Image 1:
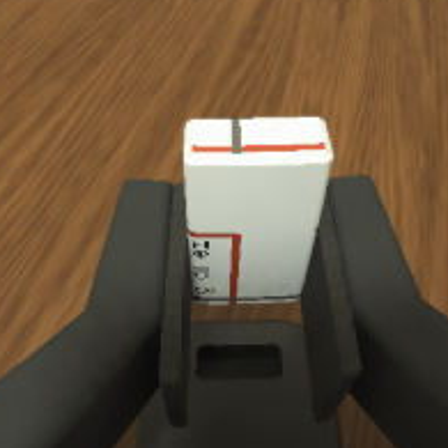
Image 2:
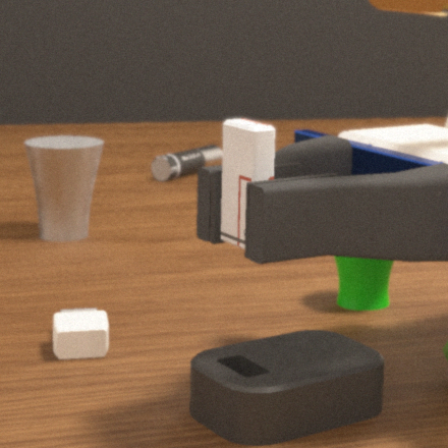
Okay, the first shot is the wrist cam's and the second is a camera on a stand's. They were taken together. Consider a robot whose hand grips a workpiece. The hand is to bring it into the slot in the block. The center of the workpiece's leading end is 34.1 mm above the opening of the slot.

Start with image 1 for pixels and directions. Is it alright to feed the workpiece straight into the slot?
Yes. It's lined up and straight, so slide it straight in.
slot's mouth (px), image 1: [239, 362]
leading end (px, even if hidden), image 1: [245, 286]
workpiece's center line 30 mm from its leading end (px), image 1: [256, 158]
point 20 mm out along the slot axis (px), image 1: [243, 323]
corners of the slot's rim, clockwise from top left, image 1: [196, 345], [280, 343], [283, 377], [195, 379]
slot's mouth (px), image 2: [242, 366]
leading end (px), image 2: [246, 245]
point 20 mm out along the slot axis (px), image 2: [244, 295]
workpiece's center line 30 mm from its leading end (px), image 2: [248, 137]
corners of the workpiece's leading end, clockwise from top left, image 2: [223, 241], [241, 238], [268, 249], [251, 252]
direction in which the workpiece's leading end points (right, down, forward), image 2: [-0.03, 0.99, 0.10]
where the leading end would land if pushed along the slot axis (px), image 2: [243, 366]
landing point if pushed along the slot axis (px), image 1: [238, 362]
